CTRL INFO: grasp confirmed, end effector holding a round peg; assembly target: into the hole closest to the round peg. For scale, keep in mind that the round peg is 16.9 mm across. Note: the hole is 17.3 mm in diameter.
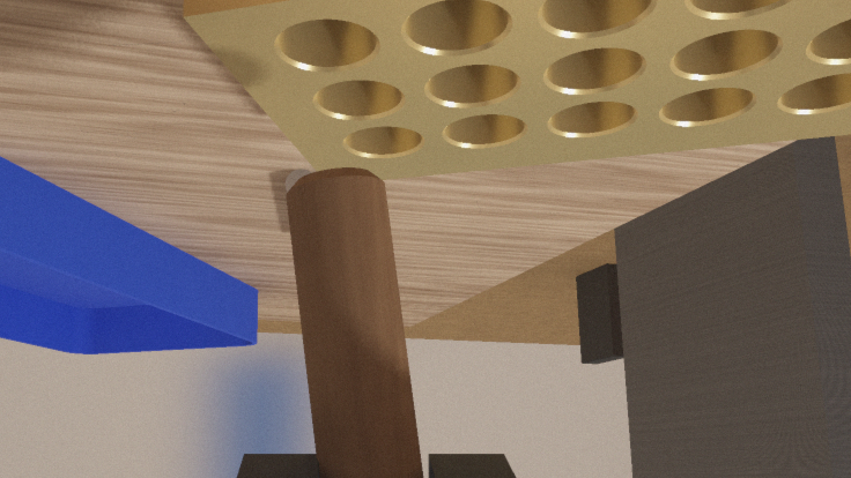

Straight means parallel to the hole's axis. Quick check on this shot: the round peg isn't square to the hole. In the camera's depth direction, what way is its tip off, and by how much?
Toward the camera, 4.5°
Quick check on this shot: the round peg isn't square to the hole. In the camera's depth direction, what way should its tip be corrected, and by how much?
Away from the camera, 4.5°
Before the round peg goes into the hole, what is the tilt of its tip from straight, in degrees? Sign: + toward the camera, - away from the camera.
+4.5°
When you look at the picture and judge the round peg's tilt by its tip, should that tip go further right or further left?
The tip should go further right.
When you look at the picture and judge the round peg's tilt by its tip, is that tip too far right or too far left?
The tip is too far left.
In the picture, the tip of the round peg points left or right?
left
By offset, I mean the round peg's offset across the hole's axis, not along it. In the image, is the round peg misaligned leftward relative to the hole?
No
